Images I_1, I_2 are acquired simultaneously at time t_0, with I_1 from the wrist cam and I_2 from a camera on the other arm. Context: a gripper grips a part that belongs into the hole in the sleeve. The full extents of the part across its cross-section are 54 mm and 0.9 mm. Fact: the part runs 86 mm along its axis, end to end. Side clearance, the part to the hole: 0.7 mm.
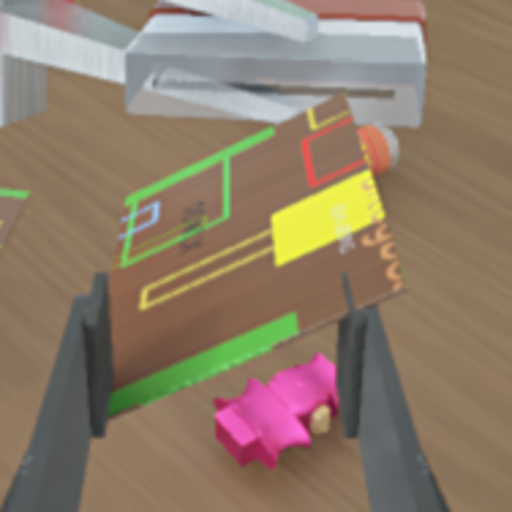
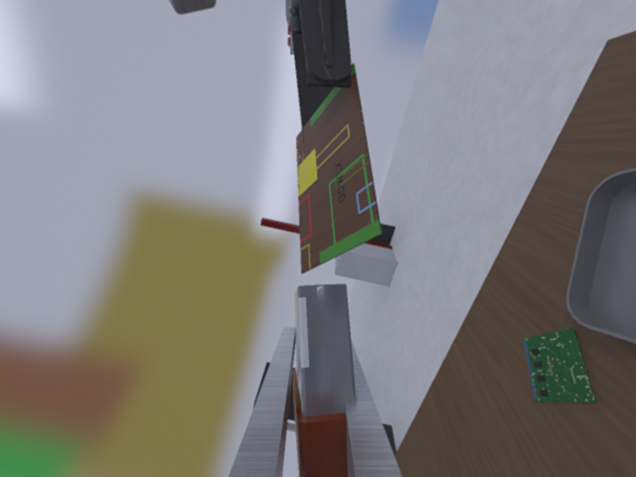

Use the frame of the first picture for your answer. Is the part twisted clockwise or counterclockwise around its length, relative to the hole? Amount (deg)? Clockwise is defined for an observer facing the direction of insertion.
28° counterclockwise
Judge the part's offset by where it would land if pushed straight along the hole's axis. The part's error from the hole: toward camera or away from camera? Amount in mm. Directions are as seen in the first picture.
Away from camera, 10.9 mm.
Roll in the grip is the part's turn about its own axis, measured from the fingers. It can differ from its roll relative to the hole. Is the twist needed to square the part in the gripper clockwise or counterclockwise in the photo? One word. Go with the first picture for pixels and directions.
clockwise
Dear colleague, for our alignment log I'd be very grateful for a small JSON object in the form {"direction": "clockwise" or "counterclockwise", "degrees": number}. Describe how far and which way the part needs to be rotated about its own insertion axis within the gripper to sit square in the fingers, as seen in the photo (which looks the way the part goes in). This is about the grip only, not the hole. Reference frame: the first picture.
{"direction": "clockwise", "degrees": 28}
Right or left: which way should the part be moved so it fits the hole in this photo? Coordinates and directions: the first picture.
right
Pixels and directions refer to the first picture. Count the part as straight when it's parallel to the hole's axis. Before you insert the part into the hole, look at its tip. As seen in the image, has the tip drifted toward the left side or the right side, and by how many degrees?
The left side, 8 degrees
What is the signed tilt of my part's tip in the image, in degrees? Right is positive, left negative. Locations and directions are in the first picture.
-8°
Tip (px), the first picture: [233, 147]
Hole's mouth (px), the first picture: [271, 89]
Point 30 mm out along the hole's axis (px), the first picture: [257, 134]
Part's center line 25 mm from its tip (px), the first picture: [234, 193]
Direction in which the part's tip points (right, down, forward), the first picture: [0.00, -0.44, 0.90]
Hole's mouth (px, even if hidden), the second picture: [312, 292]
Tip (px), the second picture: [334, 257]
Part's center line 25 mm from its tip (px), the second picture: [329, 205]
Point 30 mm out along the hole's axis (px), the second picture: [308, 225]
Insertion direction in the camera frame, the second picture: [0.06, 0.97, -0.25]
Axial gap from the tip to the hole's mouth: 13.5 mm
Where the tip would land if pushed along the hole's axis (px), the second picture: [337, 290]
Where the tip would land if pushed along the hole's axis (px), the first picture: [240, 126]
